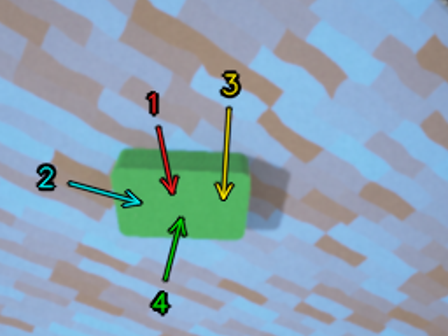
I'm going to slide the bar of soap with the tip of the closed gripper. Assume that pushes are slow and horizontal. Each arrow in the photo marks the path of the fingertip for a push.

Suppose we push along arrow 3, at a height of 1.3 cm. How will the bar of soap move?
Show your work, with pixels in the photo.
The push goes from (229, 108) to (223, 198).
In the photo, it goes mostly down.
The center of mass is at (183, 195).
The push's line passes right of the center of mass.
Pushing down, right of the center of mass, turns it clockwise.
Answer: It slides, and turns clockwise by about 30° (seen from above).
